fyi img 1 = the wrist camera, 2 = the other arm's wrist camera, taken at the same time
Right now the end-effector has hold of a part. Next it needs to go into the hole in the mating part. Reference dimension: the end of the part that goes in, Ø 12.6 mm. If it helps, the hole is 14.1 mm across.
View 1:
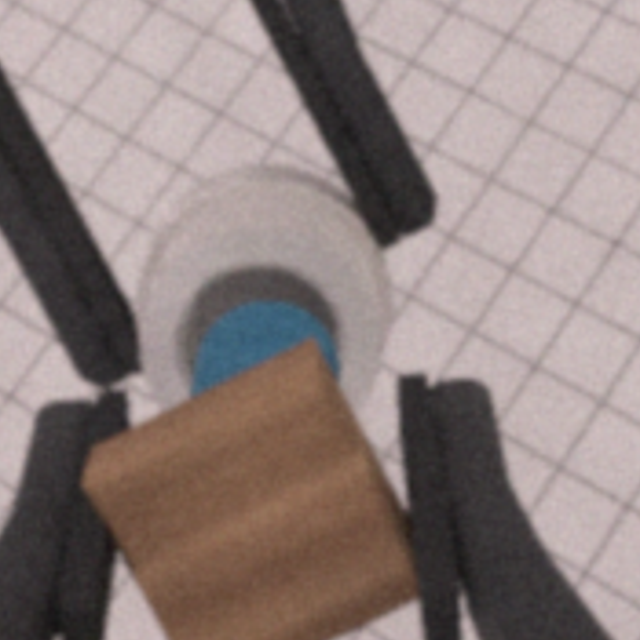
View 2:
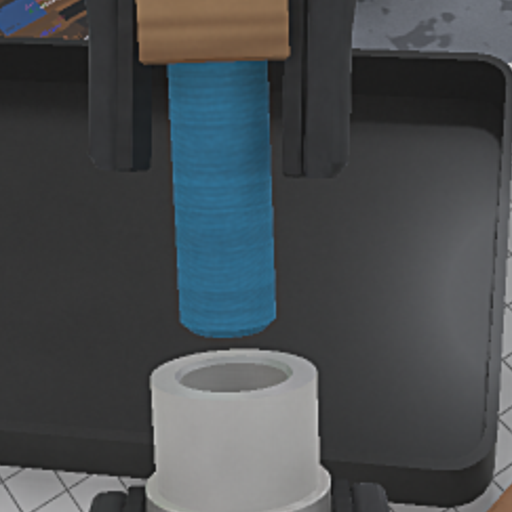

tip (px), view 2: (228, 326)
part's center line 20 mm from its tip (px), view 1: (264, 434)
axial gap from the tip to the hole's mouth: 0.62 cm
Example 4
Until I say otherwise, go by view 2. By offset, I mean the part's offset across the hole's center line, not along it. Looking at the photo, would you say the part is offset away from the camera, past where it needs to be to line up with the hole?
Yes
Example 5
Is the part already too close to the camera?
No
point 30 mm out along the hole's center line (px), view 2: (224, 148)
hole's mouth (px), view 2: (233, 373)
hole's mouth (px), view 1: (261, 345)
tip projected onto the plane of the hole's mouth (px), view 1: (268, 349)
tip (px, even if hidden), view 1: (268, 367)
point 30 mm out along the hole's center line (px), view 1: (254, 444)
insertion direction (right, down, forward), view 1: [0.01, -0.12, 0.99]
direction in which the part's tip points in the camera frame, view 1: [0.01, -0.12, 0.99]
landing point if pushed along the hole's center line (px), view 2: (230, 372)
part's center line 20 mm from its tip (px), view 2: (222, 176)
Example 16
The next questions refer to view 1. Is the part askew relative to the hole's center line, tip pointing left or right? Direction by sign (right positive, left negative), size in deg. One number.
0
